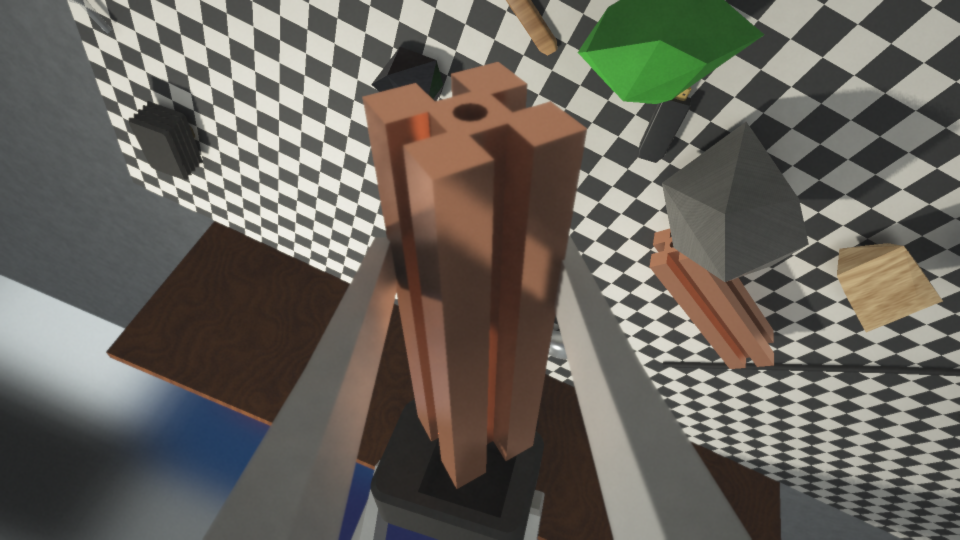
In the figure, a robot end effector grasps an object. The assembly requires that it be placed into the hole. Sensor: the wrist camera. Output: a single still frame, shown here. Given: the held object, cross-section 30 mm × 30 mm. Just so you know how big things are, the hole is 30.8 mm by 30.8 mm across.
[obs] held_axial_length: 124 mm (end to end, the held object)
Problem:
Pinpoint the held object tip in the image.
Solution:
[474, 430]
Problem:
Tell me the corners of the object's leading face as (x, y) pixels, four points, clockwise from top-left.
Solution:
[417, 416], [489, 380], [532, 445], [456, 489]
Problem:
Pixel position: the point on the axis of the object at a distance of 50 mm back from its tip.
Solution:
[473, 349]
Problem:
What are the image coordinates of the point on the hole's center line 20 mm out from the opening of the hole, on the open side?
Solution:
[470, 439]
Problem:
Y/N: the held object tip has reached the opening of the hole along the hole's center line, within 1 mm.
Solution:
No
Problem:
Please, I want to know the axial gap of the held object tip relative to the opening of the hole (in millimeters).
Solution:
17.3 mm
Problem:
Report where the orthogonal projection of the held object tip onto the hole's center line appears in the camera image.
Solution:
[470, 442]
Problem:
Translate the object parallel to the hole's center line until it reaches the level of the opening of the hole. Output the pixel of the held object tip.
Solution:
[474, 452]
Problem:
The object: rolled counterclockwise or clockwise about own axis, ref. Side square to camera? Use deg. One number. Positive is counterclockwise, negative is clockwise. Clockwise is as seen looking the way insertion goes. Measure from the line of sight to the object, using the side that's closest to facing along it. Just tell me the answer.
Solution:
29
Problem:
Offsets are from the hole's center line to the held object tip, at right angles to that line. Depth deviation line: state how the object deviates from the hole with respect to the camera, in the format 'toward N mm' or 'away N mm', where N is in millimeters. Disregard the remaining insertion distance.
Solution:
away 4.5 mm
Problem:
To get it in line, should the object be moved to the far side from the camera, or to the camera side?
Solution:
To the camera side, 4.5 mm.
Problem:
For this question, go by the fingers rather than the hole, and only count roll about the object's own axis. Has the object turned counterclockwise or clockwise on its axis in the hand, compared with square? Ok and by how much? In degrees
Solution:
Counterclockwise, 29°
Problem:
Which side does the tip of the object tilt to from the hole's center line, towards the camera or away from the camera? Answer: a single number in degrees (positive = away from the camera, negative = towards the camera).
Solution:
1
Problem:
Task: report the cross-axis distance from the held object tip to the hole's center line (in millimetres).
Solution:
4.7 mm
